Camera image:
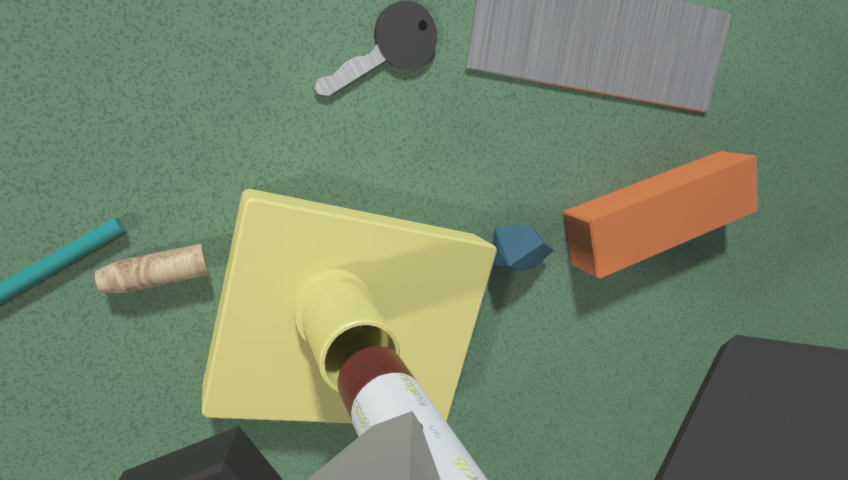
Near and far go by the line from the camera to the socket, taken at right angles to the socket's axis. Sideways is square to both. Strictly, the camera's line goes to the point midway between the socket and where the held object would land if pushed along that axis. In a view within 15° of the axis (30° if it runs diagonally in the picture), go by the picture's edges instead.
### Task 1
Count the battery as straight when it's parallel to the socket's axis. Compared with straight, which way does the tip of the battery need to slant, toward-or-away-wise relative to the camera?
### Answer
Away from the camera
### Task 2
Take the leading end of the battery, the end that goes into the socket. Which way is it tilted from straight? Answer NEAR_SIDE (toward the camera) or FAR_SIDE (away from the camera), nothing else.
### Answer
NEAR_SIDE
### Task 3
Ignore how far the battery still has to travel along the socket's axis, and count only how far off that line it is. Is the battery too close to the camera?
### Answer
No.
